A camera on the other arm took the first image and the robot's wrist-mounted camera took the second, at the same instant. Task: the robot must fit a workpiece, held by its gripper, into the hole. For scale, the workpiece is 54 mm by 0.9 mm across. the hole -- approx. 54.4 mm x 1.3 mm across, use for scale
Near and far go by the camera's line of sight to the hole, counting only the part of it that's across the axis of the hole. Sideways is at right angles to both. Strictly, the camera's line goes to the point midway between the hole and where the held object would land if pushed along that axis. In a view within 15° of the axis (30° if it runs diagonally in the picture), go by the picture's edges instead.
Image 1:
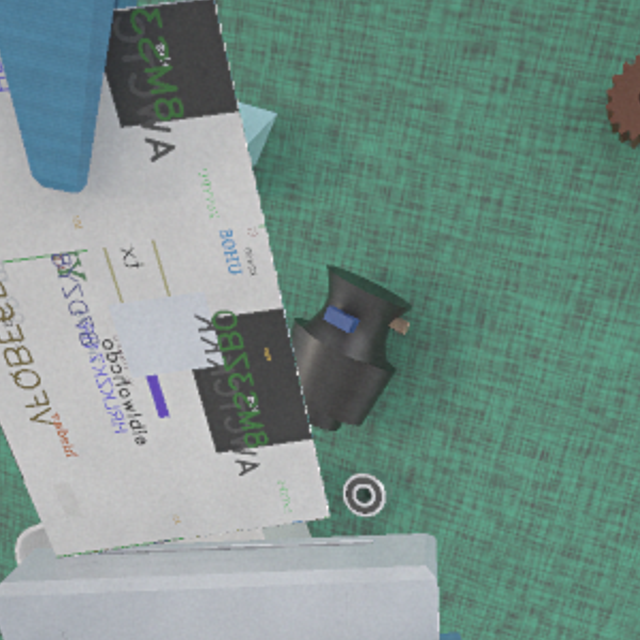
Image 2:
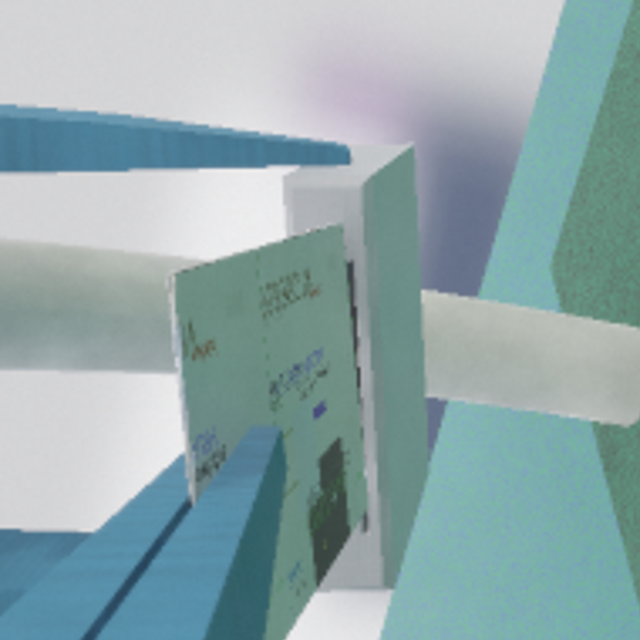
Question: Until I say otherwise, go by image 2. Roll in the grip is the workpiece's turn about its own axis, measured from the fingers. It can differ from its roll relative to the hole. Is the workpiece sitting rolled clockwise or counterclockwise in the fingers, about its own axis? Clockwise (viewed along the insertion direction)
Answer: Counterclockwise
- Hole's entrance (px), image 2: (357, 400)

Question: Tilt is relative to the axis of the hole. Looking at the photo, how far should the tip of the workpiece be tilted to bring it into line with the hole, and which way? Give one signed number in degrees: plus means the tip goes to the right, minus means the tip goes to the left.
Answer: -4°
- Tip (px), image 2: (353, 365)
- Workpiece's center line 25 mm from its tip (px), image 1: (156, 418)
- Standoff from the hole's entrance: 3 mm
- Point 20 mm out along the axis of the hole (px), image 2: (338, 436)
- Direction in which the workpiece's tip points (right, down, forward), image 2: [0.02, -0.07, 1.00]

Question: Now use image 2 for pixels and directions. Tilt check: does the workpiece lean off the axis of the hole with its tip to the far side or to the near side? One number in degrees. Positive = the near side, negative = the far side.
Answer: -4

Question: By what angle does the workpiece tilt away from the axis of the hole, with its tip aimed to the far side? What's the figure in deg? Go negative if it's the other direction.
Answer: 4
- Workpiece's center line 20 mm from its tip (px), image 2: (329, 387)
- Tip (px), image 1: (194, 537)
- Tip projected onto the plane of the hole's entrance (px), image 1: (197, 548)
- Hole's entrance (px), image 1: (236, 547)

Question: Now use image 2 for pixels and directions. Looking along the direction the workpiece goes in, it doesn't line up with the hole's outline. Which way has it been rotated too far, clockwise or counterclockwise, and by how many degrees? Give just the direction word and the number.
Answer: counterclockwise 3

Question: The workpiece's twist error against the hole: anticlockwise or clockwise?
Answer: The twist error is anticlockwise.
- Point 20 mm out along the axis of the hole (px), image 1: (219, 453)
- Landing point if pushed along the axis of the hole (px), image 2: (356, 361)

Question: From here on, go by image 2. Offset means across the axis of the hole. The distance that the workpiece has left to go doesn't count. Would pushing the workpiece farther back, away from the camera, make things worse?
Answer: No

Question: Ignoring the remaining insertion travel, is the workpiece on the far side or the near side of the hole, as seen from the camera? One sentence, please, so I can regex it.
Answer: It is on the near side.
